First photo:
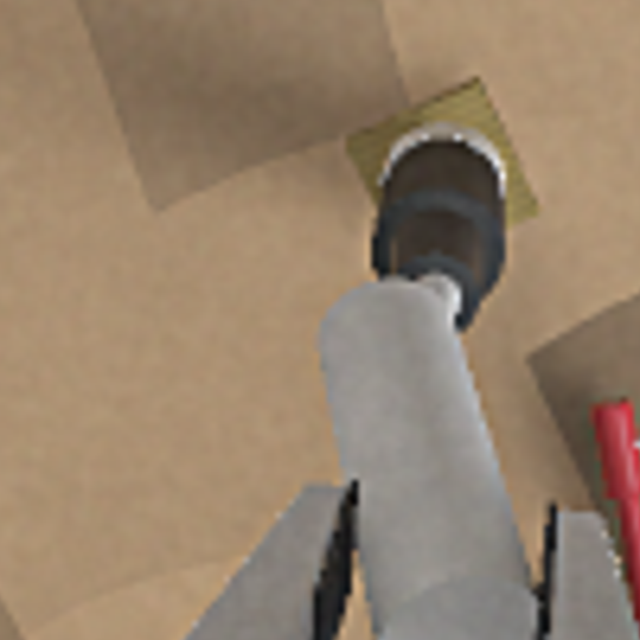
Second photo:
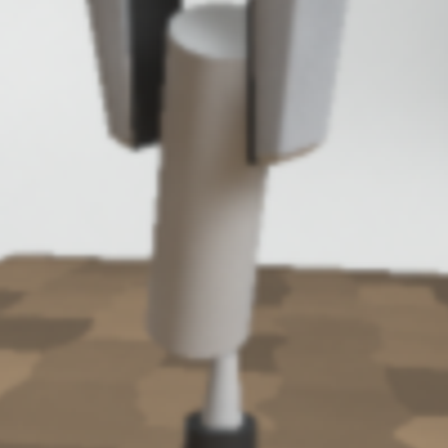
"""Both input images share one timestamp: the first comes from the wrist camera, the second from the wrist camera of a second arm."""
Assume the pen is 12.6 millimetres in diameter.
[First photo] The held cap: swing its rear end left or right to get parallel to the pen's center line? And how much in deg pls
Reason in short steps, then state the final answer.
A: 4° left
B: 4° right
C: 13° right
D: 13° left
Leading end at (385, 335)
30 mm back along its center line: (428, 502)
If it were straight, that would be at (368, 446)
The difference has a component of 65.4 px right
At about 10.09 px/mm, that's 65.4 / 10.09 = 6.5 mm
Its rear end leans asin(6.5 / 30) = 13° that way, so its leading end points left
Answer: D
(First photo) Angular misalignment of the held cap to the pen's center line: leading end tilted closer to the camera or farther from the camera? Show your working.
If it were straight, the held cap would be seen about 22° from end-on
It's seen about 35° from end-on
Its rear end leans 35 - 22 = 13° farther from the camera, so its leading end points closer to the camera
Answer: Closer
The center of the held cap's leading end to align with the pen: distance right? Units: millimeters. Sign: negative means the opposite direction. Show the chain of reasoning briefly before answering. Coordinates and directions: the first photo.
Leading end at (385, 335), pen at (431, 330)
Gap along the axis ≈ 2.8 mm
Pushed straight on, it lands at (386, 326)
Its miss has a component of 45.0 px left
Scale that way ≈ 8.64 px/mm
Offset = 45.0 / 8.64 = 5.2 mm
Answer: 5.2
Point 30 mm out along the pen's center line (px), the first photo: (422, 439)
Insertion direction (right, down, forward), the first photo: [-0.05, -0.29, 0.95]
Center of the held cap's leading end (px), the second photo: (196, 328)
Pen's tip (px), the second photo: (223, 352)
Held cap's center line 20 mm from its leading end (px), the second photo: (208, 217)
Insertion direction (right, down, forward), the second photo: [-0.01, 0.90, 0.43]
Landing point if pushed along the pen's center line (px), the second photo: (196, 345)
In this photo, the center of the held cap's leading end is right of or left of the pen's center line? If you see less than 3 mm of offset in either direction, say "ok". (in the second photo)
Left
